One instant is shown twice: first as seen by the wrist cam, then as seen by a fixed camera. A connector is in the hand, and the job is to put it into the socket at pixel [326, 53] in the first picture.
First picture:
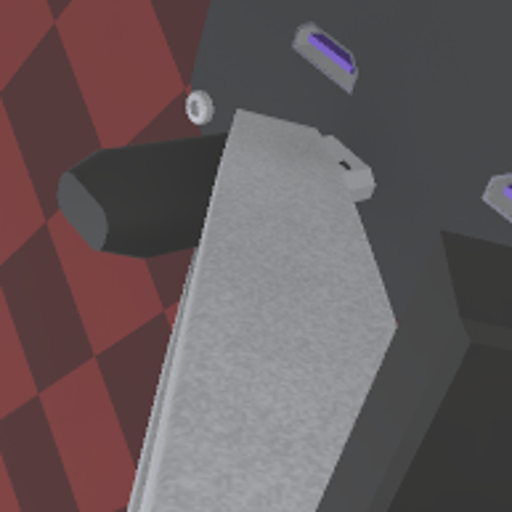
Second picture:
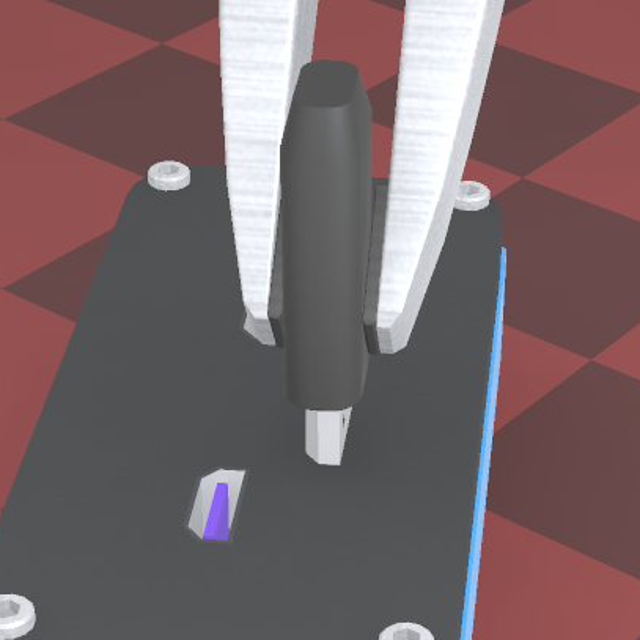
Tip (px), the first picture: (347, 162)
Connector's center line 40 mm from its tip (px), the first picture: (140, 200)
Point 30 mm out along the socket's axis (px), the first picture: (177, 67)
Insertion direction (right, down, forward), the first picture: [0.71, -0.17, 0.69]
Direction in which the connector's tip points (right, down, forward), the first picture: [0.71, -0.15, 0.69]
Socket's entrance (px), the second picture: (215, 503)
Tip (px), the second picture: (328, 433)
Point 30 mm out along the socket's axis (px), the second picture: (209, 293)
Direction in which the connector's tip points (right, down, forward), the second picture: [-0.03, 0.82, 0.58]
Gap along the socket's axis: 2.1 mm
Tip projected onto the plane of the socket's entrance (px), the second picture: (328, 447)
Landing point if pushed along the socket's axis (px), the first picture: (356, 161)
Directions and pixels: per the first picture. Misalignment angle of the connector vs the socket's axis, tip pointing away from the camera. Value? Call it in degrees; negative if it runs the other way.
0
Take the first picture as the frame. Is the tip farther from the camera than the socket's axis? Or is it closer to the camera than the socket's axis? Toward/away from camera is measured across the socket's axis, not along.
Closer
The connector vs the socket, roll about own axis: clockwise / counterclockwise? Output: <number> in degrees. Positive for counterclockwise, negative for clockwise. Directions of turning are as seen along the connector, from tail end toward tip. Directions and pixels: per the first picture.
0
